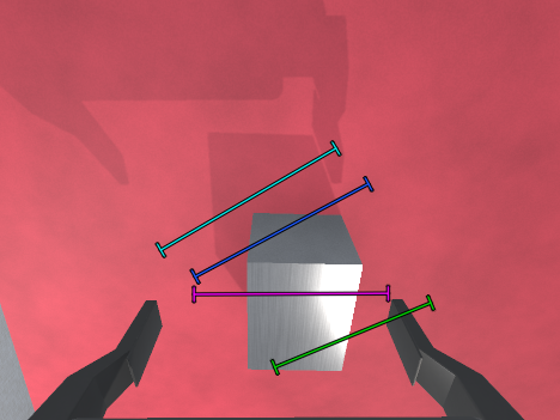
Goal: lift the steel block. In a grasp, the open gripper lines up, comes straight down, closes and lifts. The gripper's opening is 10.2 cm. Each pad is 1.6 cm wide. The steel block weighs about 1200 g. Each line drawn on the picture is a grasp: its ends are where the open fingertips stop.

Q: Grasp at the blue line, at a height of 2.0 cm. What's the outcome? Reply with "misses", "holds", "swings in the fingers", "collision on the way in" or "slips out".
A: slips out
